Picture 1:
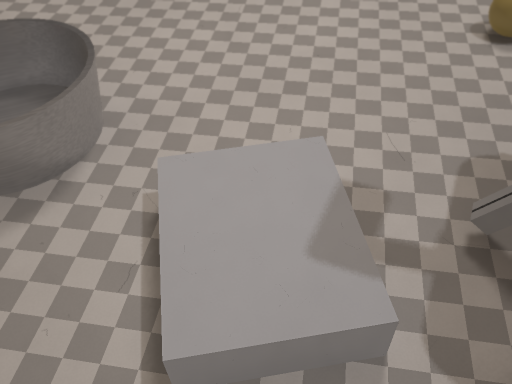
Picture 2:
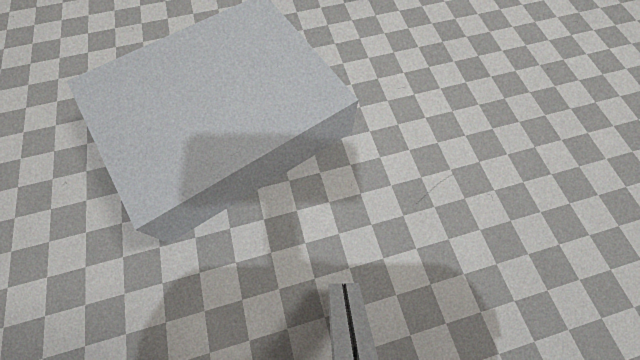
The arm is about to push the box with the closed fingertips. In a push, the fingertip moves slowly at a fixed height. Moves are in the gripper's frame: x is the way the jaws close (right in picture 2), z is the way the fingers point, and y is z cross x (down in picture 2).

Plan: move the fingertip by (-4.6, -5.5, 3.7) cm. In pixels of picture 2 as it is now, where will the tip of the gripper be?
(239, 144)

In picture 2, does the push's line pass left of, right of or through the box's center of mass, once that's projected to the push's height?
Through it

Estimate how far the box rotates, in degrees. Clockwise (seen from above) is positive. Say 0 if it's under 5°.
0
